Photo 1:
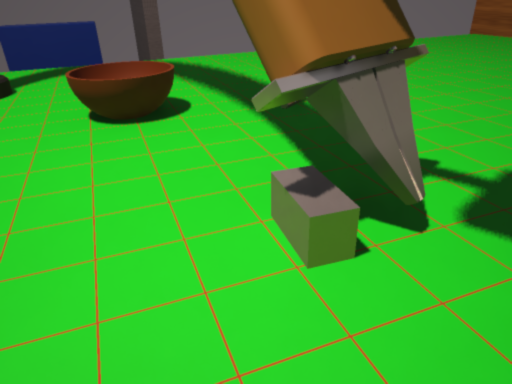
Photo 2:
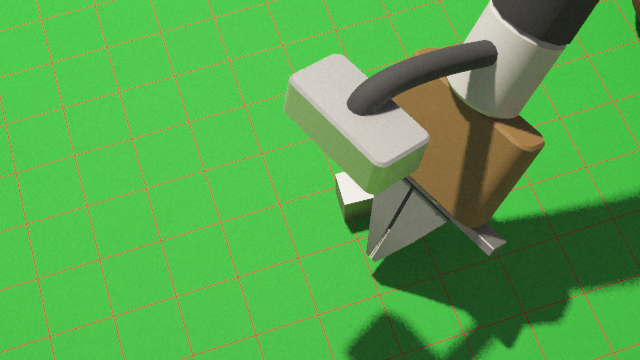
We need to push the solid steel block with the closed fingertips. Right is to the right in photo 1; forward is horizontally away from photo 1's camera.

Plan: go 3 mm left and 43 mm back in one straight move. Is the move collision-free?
Yes.
